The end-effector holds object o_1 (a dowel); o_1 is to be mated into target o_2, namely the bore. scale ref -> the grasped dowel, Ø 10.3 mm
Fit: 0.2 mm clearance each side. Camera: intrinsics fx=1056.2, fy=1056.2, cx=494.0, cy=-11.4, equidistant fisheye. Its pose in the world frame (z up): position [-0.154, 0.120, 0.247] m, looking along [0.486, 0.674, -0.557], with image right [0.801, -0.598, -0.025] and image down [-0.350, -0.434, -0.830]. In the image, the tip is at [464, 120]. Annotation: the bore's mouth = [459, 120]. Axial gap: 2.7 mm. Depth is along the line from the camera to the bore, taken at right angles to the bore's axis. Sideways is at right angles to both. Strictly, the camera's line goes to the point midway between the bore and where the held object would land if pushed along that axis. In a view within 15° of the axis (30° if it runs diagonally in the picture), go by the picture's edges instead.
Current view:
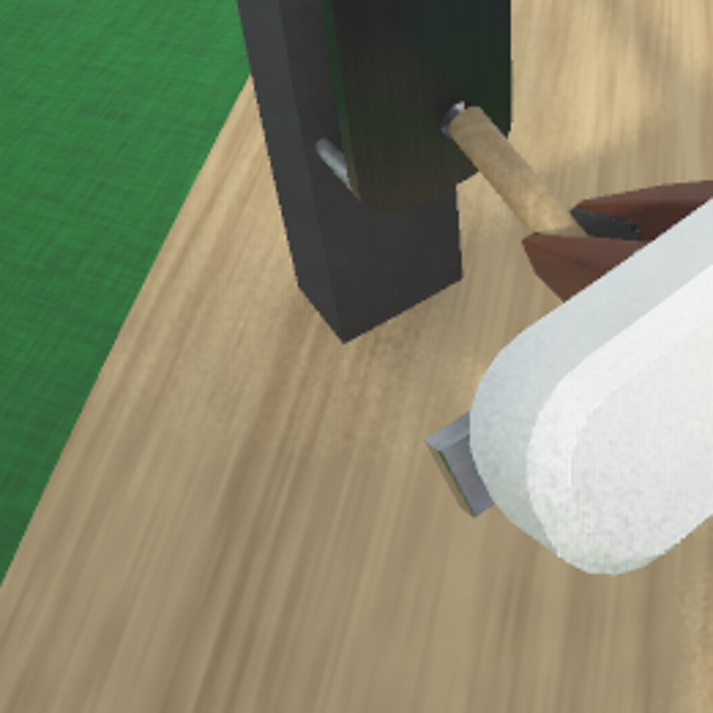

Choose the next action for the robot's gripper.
Swing the dowel's tail end 8° up in the image and 13° closer to the camera, pivoting on its tip. Shift the dowel 0.9 mm down in the image and 1.7 mm farther from the camera. Then guide it straight in.
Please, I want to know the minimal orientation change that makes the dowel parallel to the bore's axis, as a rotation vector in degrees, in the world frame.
[-15, 0, 0]
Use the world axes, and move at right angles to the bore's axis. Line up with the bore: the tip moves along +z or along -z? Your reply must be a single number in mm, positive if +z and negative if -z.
-1.9
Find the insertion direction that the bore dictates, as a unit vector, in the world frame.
[0.00, 1.00, 0.00]
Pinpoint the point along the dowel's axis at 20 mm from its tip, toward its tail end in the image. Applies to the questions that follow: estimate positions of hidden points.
[511, 176]
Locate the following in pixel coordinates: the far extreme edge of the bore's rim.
[469, 129]
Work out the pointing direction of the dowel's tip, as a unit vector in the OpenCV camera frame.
[-0.58, -0.63, 0.51]
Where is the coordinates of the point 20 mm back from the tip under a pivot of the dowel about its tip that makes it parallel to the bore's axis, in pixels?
[512, 163]
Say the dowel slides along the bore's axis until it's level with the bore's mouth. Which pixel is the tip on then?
[458, 115]
